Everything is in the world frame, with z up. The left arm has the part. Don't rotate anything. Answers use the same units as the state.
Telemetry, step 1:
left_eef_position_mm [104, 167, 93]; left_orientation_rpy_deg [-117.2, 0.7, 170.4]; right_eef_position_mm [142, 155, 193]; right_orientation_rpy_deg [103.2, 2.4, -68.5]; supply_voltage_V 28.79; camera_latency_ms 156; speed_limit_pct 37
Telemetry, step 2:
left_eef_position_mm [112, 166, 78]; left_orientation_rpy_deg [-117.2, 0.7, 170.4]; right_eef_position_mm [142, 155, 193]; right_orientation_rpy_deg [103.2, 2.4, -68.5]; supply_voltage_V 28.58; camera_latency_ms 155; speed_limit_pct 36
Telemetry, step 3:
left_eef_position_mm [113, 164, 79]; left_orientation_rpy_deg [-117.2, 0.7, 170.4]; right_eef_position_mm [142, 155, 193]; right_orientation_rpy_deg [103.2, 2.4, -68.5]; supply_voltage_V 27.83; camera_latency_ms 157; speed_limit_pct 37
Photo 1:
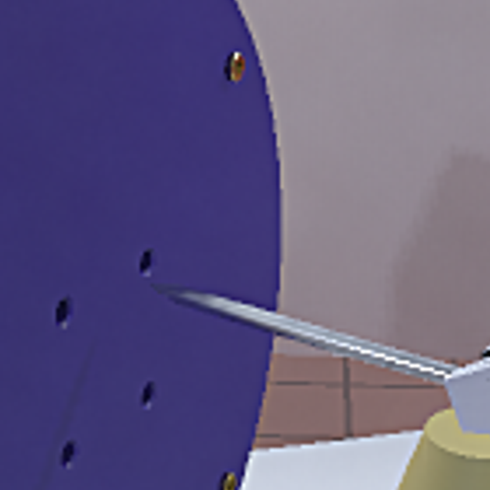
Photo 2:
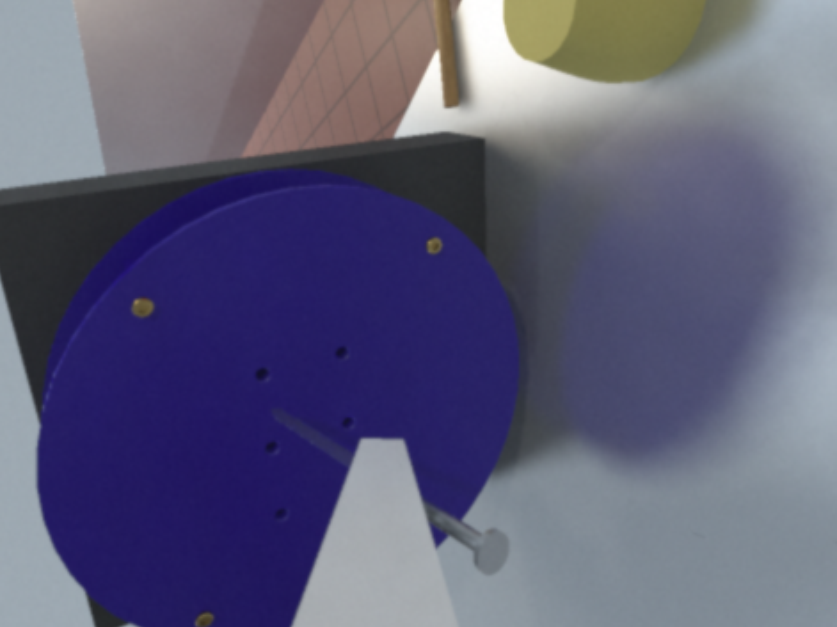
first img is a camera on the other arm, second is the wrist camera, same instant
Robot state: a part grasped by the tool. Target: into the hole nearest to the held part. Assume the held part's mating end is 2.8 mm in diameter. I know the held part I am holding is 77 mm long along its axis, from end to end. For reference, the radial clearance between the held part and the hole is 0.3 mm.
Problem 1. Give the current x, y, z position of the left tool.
[113, 164, 79]

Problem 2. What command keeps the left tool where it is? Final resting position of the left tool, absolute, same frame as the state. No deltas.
[113, 164, 79]
